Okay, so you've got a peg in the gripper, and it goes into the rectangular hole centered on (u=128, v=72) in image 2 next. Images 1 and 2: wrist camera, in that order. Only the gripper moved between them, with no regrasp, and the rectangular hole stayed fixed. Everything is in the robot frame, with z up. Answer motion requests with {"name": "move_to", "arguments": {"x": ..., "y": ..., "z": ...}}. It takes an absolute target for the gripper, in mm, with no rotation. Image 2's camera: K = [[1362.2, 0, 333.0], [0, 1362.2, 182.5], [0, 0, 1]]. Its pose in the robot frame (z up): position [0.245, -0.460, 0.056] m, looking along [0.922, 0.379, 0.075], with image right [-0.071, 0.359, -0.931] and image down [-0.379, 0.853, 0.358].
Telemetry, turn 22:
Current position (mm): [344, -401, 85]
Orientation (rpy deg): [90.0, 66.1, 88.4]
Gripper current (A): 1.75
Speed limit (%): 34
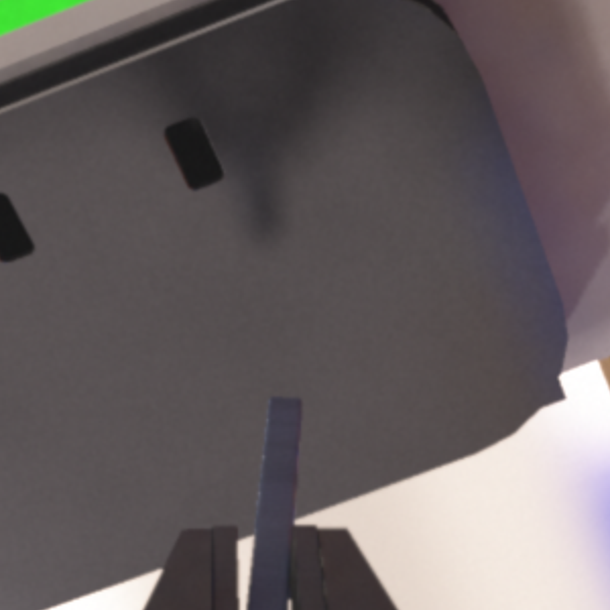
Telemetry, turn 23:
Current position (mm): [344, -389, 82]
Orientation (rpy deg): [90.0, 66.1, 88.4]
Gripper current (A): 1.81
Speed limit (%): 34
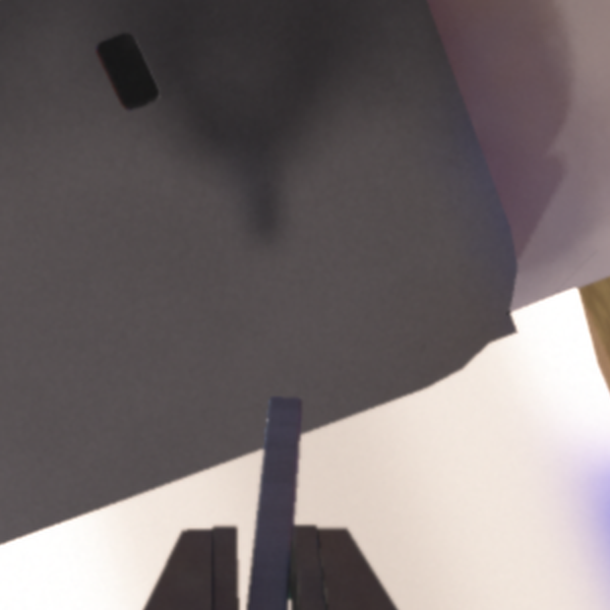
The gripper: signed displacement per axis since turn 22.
[0, 12, -3]
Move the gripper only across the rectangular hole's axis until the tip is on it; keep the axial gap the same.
{"name": "move_to", "arguments": {"x": 343, "y": -423, "z": 86}}
